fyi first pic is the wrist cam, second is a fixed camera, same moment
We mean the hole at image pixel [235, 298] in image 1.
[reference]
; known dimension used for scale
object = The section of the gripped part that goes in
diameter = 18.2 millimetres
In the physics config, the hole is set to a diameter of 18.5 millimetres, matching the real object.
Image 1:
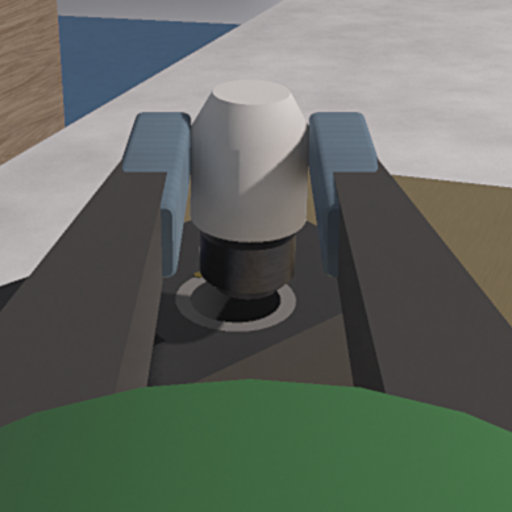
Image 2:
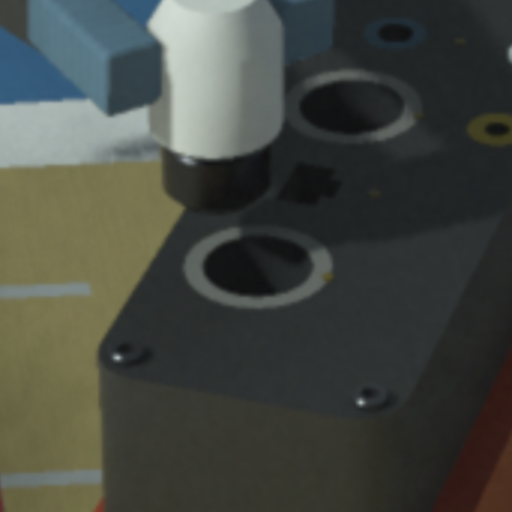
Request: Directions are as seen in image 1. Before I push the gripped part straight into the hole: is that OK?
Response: No. Move the gripped part 0.0021 m left and 0.0100 m away from the camera. Then push it straight in.
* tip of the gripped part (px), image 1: (246, 282)
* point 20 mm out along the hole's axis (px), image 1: (237, 208)
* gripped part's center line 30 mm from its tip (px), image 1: (250, 135)
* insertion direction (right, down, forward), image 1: [-0.02, 0.97, 0.26]
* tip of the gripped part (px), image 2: (216, 194)
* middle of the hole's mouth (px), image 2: (258, 266)
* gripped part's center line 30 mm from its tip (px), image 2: (214, 37)
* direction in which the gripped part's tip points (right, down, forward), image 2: [0.06, 0.77, 0.63]
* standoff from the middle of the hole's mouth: 0.0093 m
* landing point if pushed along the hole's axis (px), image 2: (216, 241)
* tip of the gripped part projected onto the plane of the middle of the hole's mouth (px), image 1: (245, 325)
